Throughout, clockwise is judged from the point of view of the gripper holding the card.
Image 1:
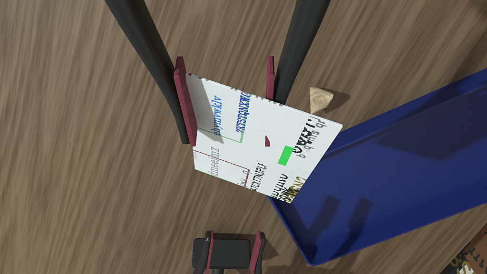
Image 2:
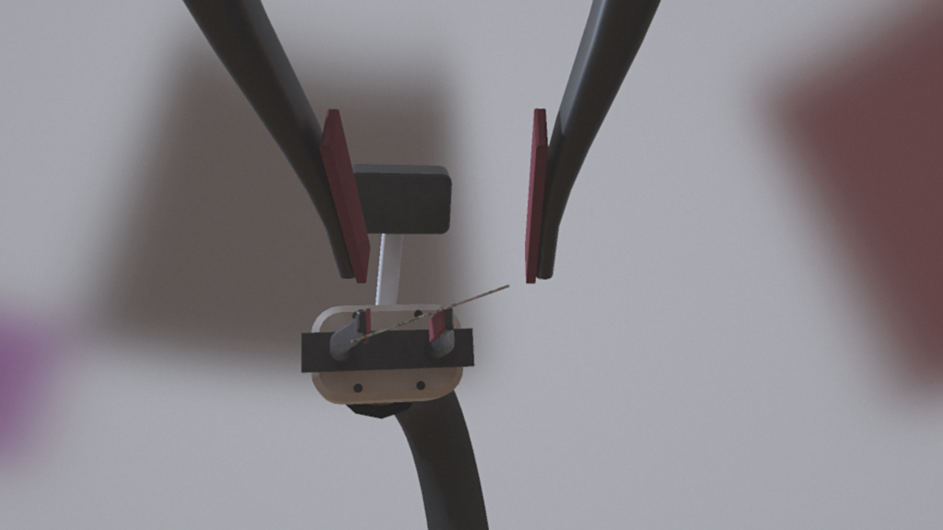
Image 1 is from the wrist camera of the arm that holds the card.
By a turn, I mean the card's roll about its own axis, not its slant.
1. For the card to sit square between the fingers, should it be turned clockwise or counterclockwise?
counterclockwise

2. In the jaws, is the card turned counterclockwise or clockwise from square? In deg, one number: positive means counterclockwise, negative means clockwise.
-18.2
